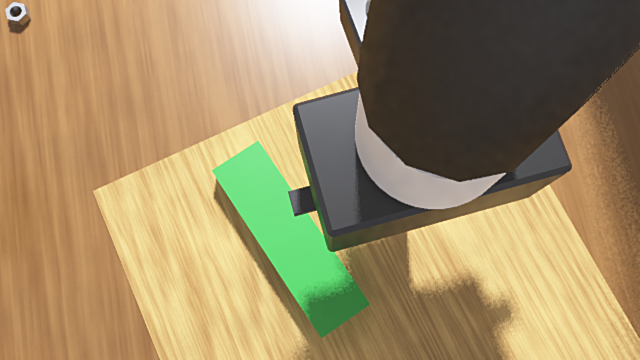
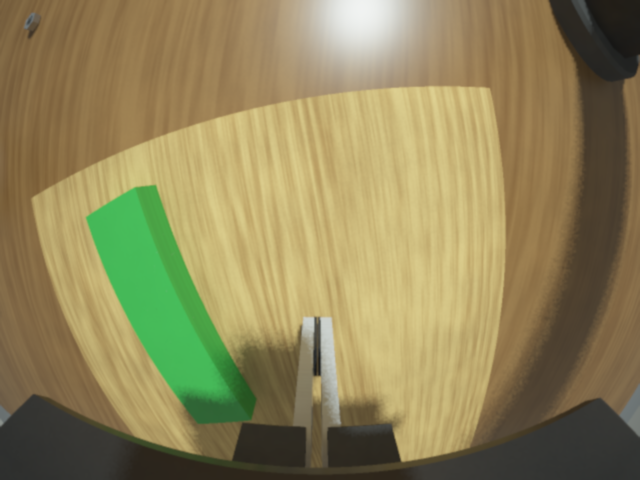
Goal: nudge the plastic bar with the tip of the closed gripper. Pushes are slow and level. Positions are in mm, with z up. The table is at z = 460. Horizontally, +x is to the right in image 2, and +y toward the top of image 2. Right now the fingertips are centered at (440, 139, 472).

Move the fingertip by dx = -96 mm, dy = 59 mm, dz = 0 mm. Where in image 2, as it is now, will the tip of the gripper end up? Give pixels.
(99, 193)

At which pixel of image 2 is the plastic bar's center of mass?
(170, 322)

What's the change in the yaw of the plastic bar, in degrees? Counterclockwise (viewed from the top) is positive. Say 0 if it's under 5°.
20

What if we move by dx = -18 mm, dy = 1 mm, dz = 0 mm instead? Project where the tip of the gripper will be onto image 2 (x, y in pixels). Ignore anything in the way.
(273, 328)
